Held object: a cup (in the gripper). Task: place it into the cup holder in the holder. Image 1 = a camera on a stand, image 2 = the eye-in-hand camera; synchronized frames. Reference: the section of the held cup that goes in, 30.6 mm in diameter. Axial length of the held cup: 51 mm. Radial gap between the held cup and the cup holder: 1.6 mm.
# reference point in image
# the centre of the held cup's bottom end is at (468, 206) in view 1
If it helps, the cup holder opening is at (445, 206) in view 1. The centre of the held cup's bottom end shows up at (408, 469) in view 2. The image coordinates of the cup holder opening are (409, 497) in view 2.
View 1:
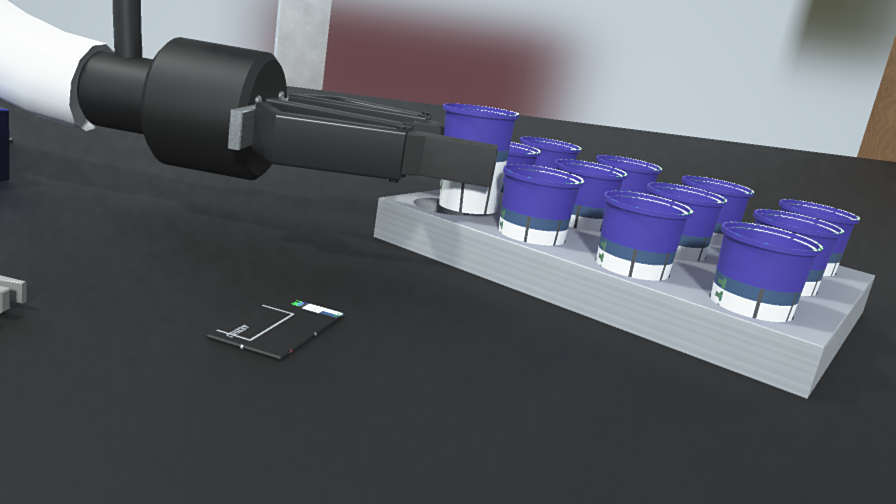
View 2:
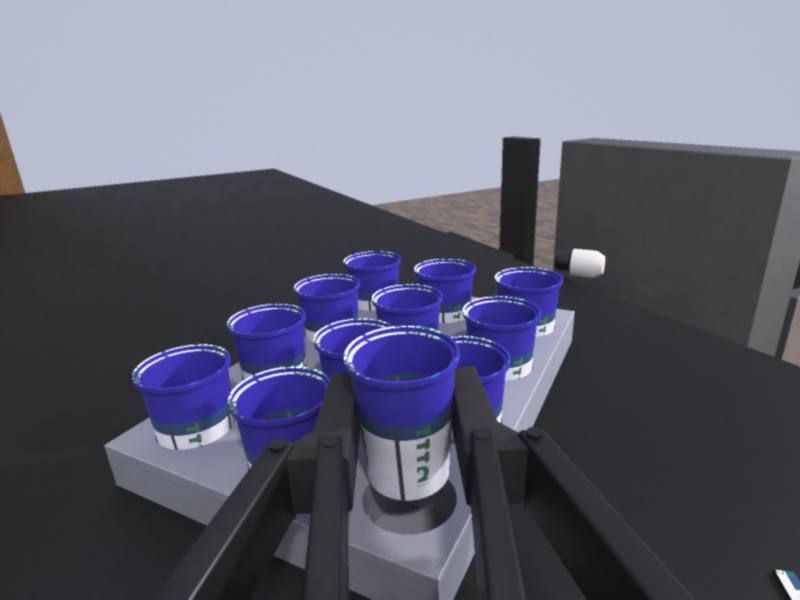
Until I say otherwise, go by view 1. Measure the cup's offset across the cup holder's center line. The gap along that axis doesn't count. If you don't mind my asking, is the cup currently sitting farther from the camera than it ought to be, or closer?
closer
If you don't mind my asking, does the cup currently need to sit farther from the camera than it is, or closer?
farther
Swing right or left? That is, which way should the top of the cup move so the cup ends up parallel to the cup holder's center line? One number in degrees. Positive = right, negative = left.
2
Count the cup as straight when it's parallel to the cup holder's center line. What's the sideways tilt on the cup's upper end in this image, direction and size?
Left, 2°
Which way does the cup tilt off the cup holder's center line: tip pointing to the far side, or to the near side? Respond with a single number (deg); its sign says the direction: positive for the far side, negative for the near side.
-1
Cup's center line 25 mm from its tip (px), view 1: (474, 159)
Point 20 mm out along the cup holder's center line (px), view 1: (451, 169)
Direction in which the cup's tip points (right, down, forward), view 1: [-0.12, 0.95, 0.27]
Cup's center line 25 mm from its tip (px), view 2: (405, 415)
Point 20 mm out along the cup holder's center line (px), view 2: (407, 451)
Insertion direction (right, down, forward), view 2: [0.04, 0.93, 0.38]
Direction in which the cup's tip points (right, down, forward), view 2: [0.05, 0.91, 0.41]
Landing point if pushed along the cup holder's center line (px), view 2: (408, 474)
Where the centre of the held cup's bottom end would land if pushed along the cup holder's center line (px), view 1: (467, 210)
